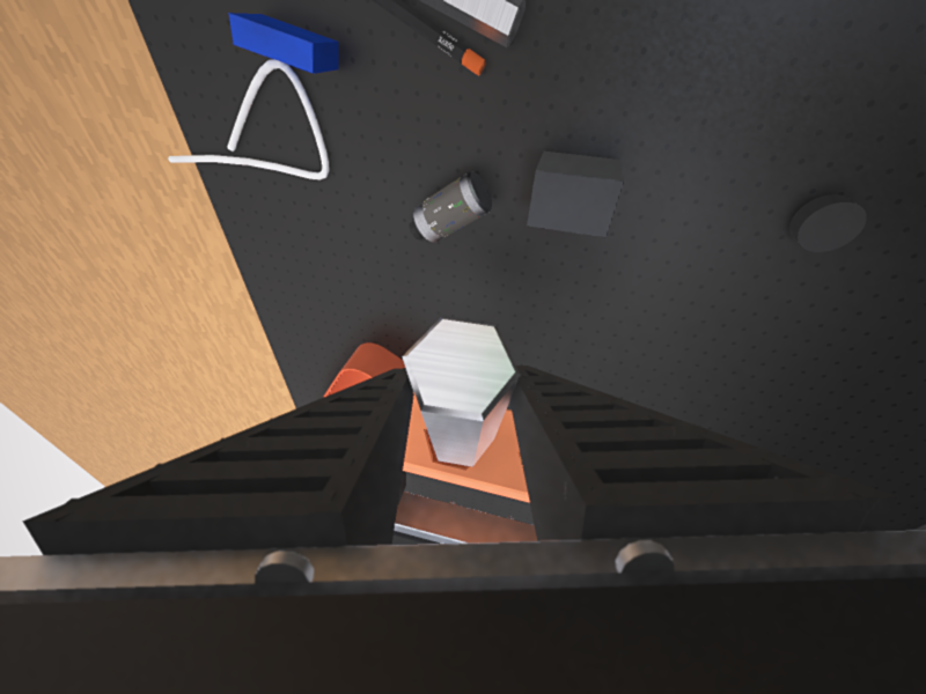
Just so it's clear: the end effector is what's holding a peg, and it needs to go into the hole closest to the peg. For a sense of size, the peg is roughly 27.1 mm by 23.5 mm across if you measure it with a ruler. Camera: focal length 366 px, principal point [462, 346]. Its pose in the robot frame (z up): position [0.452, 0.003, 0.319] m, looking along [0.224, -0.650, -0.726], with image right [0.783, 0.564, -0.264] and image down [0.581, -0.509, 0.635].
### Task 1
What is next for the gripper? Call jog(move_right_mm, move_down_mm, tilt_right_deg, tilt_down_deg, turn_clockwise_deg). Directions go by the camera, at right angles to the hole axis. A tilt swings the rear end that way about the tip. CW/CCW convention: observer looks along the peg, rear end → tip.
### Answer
jog(-1.9, -1.9, 0, 0, 4)

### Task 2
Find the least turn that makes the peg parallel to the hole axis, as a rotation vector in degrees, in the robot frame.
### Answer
[0, 0, 0]

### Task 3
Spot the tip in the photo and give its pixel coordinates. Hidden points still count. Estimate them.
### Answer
[460, 434]

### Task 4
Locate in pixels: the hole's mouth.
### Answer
[456, 436]

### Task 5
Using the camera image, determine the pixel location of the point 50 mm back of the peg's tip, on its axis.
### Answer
[460, 395]

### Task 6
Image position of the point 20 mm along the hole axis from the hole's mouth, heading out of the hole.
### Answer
[455, 426]

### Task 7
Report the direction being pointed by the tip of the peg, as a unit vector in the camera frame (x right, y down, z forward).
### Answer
[-0.01, 0.43, 0.90]

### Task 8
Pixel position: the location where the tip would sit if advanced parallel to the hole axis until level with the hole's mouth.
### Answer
[460, 441]
